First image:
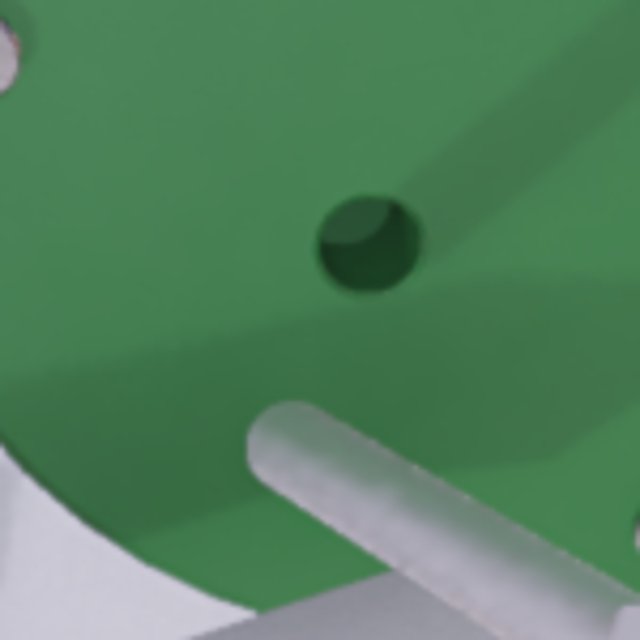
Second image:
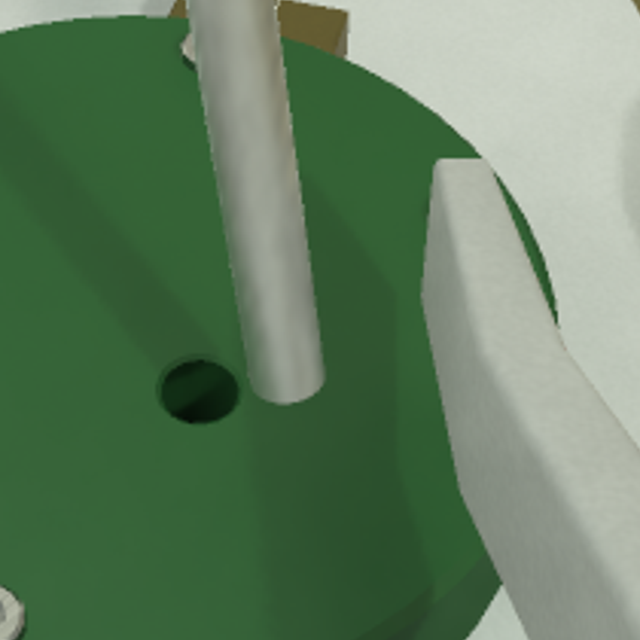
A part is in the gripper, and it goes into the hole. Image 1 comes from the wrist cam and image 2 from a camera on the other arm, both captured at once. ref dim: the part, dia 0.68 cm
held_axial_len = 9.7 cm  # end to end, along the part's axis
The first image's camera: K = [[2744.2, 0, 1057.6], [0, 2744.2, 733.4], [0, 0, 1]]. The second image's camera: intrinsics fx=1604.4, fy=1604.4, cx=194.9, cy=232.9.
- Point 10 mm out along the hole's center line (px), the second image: (198, 328)
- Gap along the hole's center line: 15.9 mm
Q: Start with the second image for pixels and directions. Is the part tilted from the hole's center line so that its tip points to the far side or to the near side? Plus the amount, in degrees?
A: Near side, 13°
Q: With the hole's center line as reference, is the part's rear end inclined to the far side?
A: Yes
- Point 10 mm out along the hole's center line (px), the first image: (398, 293)
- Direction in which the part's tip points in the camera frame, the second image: [0.15, 0.80, 0.58]
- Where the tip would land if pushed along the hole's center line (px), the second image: (283, 474)
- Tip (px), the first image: (290, 445)
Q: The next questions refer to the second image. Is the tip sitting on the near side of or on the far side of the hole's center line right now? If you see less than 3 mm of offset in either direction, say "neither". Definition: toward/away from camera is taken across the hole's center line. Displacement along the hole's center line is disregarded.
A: Near side
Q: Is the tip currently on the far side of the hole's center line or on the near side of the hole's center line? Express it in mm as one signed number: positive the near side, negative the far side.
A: 10.2
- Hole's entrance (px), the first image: (371, 247)
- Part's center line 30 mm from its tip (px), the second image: (244, 95)
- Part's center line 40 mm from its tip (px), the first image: (529, 592)
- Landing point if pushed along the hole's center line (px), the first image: (254, 364)
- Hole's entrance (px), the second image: (199, 388)
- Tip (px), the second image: (287, 378)
